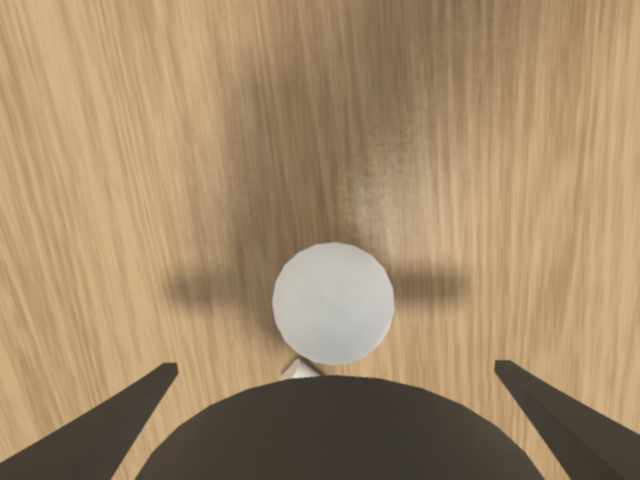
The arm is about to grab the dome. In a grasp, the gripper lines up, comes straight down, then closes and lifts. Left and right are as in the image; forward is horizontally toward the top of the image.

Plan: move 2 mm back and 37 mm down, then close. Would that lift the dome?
No

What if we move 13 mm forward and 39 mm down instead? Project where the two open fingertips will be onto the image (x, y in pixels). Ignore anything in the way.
(215, 289) and (452, 285)

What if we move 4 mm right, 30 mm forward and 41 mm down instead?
(222, 250) and (463, 246)

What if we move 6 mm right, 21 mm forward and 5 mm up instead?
(182, 317) and (533, 313)

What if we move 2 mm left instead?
(171, 367) and (487, 365)

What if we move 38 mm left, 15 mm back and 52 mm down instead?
(155, 330) and (361, 327)

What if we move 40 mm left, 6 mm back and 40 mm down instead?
(135, 325) and (359, 323)
